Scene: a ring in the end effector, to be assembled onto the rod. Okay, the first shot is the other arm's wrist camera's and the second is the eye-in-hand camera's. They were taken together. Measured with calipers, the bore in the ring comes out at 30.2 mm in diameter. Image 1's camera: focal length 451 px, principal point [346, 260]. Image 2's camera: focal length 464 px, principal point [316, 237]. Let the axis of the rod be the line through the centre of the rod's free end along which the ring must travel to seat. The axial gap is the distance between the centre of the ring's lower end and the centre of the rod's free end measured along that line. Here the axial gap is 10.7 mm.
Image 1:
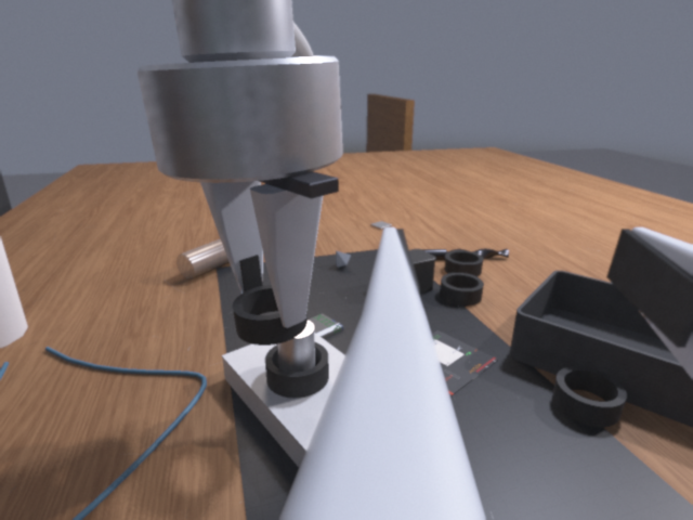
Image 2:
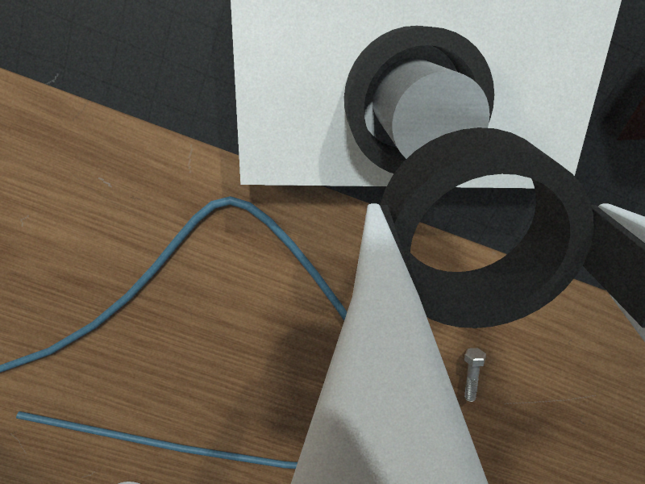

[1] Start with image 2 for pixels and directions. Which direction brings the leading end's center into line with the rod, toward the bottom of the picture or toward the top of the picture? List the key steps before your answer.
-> Leading end at [466, 214], rod at [440, 122]
Gap along the axis ≈ 10.7 mm
Pushed straight on, it lands at [452, 197]
Its miss has a component of 75.1 px toward the bottom of the picture
Scale that way ≈ 4.2 px/mm
Offset = 75.1 / 4.2 = 17.9 mm
Answer: Up

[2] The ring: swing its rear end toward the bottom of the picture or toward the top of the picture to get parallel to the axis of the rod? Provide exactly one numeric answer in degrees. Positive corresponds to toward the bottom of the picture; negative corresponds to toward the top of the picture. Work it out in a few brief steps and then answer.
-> Leading end at [466, 214]
10 mm back along its center line: [480, 235]
If it were straight, that would be at [481, 233]
The difference has a component of 2.1 px toward the bottom of the picture
At about 4.56 px/mm, that's 2.1 / 4.56 = 0.5 mm
Its rear end leans asin(0.5 / 10) = 3° that way, so its leading end points toward the top of the picture
Answer: -3
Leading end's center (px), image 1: [272, 325]
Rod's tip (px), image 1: [295, 328]
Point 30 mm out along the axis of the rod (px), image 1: [293, 282]
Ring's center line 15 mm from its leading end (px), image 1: [269, 301]
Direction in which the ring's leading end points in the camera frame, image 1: [0.05, 0.91, 0.40]
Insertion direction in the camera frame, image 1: [0.00, 0.92, 0.39]
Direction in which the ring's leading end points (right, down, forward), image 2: [0.00, -0.47, 0.88]
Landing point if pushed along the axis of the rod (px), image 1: [273, 342]

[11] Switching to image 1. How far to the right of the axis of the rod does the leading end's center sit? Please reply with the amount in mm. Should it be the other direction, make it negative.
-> -13.0

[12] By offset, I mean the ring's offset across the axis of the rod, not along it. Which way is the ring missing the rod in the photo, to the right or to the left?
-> It's missing it to the left.
